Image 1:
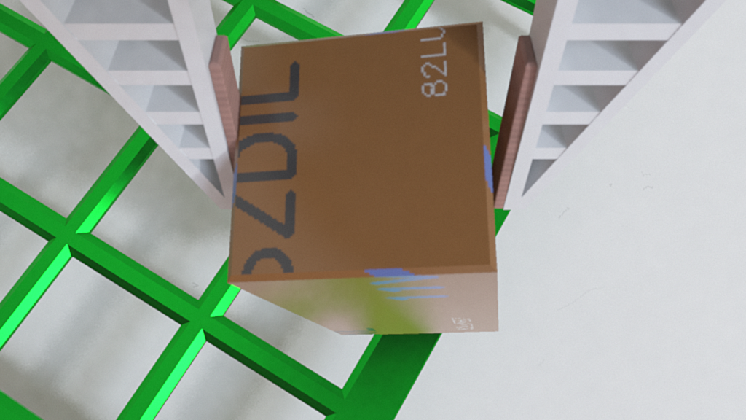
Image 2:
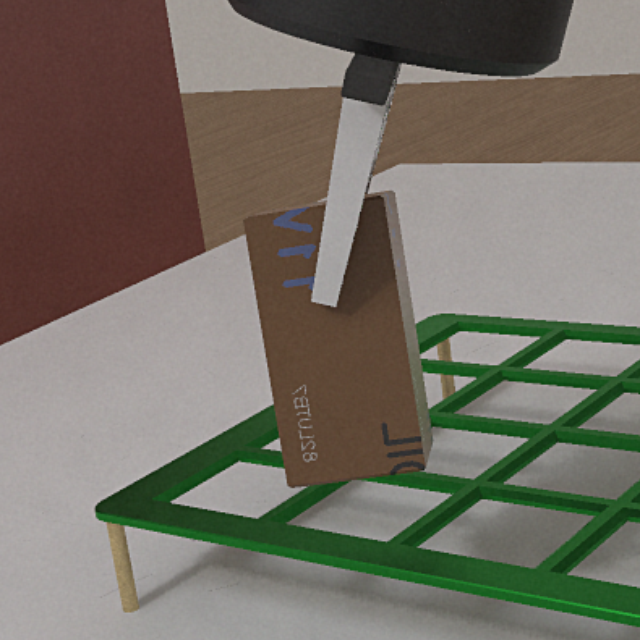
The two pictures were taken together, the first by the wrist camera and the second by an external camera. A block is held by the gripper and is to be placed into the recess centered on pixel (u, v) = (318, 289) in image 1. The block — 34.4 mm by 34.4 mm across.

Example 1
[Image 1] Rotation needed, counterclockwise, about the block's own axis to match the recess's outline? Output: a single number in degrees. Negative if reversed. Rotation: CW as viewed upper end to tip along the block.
-31
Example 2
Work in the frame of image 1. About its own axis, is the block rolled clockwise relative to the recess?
No
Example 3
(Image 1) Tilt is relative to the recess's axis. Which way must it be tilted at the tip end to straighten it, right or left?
left
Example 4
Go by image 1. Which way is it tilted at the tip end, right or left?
right
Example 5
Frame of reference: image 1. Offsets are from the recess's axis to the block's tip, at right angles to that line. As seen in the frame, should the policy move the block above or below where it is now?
Below
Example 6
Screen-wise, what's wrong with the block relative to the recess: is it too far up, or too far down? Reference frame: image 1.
It's too far up on the screen.
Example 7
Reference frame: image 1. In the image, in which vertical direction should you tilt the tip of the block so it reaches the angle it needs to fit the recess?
Down
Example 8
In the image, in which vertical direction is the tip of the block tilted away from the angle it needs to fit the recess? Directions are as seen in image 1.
Up
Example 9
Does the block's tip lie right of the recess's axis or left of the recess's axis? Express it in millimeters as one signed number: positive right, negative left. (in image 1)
24
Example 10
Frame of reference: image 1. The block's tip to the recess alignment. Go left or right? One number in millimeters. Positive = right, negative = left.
-24
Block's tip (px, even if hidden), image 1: (417, 257)
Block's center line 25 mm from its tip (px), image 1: (402, 229)
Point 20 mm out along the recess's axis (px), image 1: (311, 270)
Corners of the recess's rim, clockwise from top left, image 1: (297, 199), (413, 265), (341, 388), (221, 313)
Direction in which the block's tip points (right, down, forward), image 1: [0.18, 0.28, 0.94]
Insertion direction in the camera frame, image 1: [0.00, 0.33, 0.94]
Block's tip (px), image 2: (363, 465)
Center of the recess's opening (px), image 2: (367, 502)
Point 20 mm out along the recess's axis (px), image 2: (358, 434)
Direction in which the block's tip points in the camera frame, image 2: [0.16, 0.98, 0.14]
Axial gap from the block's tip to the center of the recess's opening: 20 mm
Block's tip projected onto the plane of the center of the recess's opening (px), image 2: (373, 538)
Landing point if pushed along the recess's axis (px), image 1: (412, 278)
